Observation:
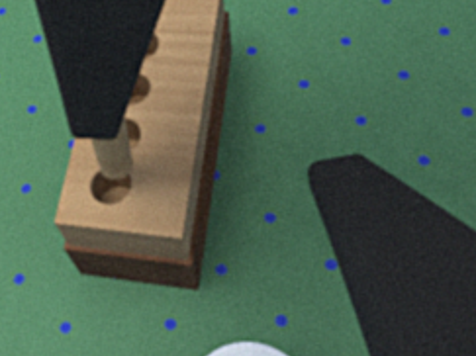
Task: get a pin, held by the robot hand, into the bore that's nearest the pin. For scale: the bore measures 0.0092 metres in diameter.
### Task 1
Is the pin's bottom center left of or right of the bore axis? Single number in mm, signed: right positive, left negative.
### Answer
2.9

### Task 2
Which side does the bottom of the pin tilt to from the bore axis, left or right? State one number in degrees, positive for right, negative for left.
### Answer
-2.9

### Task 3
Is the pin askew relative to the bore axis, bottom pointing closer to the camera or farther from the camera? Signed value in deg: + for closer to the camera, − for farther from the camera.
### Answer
-6.0

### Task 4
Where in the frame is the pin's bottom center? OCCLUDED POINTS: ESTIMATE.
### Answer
(115, 163)

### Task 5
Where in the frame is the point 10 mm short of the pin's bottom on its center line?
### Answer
(111, 144)

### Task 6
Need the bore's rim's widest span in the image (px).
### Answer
41

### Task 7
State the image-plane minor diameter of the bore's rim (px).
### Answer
36

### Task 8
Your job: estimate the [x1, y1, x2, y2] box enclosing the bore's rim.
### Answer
[90, 166, 130, 203]

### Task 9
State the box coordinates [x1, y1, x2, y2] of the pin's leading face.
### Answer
[99, 147, 132, 179]

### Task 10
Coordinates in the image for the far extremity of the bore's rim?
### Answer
(103, 167)

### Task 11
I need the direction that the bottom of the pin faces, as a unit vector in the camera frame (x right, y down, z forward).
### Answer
[0.12, 0.44, 0.89]

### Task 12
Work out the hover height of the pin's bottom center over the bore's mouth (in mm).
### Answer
8.1

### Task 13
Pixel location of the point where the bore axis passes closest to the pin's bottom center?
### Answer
(103, 168)

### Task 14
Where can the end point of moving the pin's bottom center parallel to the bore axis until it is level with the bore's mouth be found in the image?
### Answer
(122, 180)
